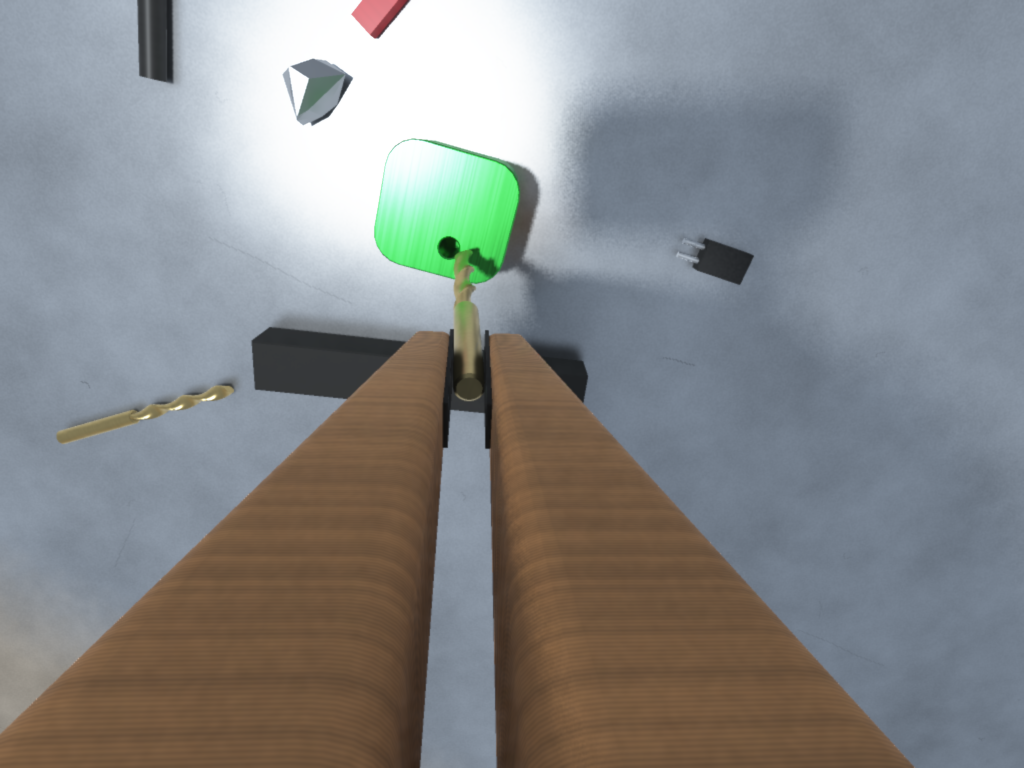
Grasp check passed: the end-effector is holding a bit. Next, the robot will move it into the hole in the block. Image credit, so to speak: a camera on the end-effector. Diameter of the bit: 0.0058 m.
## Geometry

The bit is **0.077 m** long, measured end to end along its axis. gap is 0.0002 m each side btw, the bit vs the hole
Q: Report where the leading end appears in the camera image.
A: (463, 255)
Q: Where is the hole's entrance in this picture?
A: (448, 248)
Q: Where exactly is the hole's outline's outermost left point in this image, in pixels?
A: (438, 248)
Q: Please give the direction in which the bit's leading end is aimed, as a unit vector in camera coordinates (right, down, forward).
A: [-0.09, -0.51, 0.86]
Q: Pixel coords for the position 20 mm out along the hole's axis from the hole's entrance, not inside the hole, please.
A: (441, 260)
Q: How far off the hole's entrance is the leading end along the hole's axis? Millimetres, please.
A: Can't tell exactly from nearly end-on: roughly 3 to 22 mm. A look from the side would settle it.
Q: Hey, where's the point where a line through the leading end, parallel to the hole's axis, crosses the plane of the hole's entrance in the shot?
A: (465, 250)
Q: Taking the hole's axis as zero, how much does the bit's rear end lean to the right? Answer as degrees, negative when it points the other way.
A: 5.1
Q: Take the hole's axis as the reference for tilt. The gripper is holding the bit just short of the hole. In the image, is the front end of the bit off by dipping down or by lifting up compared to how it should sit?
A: up
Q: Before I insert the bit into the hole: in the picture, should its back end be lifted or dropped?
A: Lifted
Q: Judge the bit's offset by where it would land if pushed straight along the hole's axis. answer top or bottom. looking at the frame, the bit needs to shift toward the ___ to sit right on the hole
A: top
